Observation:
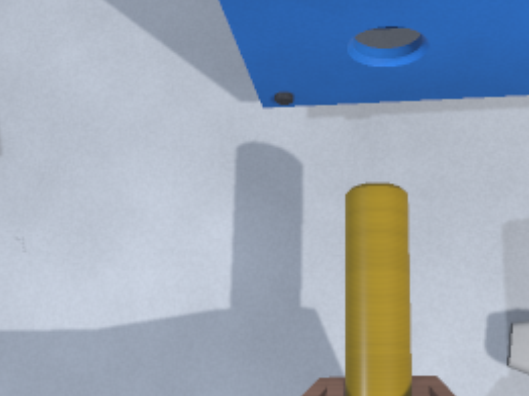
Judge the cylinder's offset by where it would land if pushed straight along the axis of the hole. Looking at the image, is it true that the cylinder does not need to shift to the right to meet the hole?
No
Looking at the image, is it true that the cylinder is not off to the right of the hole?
Yes
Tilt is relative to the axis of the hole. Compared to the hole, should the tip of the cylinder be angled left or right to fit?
Left.
